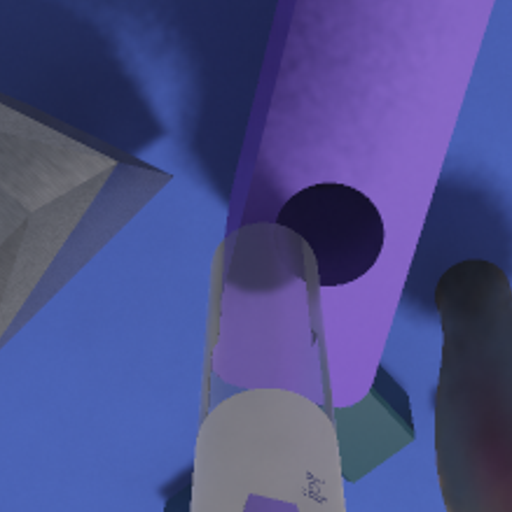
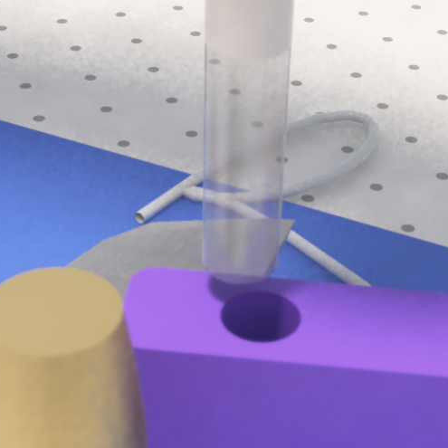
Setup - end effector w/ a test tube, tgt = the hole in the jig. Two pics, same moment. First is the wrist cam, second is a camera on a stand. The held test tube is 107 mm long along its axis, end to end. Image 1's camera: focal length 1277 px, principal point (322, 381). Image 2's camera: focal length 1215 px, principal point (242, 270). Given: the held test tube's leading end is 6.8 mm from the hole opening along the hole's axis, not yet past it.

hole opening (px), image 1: (329, 235)
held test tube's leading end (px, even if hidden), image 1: (264, 270)
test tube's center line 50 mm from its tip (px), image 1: (266, 436)
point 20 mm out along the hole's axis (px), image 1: (332, 285)
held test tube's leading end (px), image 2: (240, 262)
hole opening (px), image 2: (260, 316)
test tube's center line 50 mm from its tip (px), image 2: (247, 54)
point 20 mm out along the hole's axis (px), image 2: (265, 239)
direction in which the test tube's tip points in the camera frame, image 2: [-0.03, 0.78, 0.63]
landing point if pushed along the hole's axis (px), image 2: (239, 288)
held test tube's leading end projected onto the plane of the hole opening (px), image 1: (265, 253)
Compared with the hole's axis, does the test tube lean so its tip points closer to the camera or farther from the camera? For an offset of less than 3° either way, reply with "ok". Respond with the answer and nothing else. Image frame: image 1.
ok
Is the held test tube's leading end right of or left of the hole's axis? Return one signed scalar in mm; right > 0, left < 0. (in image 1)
-10.0
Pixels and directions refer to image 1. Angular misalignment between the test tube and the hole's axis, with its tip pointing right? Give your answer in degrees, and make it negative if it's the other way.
-2
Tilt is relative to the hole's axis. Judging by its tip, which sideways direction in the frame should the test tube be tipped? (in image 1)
Right
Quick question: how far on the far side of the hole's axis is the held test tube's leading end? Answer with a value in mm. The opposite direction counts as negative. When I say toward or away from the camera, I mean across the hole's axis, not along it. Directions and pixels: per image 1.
+3.0
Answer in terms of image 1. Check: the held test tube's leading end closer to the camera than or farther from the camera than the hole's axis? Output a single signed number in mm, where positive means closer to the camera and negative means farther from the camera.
-3.0
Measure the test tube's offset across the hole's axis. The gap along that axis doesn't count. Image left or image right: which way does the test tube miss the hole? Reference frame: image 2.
Image left
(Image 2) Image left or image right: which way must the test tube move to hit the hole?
Image right
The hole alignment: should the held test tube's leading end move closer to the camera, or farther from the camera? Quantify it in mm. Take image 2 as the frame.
closer, 9.2 mm
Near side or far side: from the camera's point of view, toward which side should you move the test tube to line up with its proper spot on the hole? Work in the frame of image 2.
Near side
